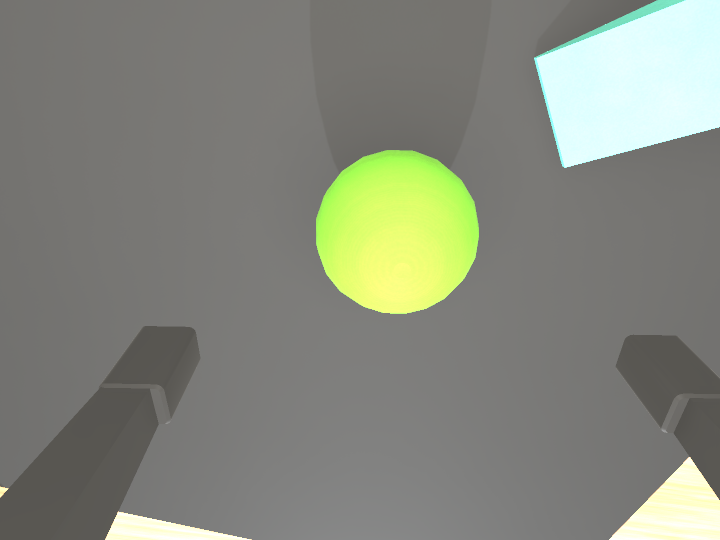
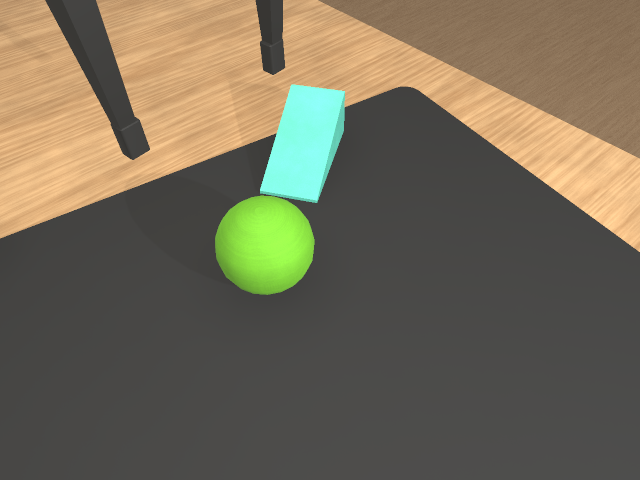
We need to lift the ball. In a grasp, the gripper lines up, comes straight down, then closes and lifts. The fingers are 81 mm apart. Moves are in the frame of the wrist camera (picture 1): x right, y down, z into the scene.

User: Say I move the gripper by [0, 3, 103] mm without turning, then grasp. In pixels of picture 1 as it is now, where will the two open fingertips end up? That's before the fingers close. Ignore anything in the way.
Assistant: [285, 311] and [481, 315]

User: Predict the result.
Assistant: A finger catches its edge, and pushes it aside.

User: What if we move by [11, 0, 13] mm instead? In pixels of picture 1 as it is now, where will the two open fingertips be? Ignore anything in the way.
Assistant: [270, 334] and [636, 341]
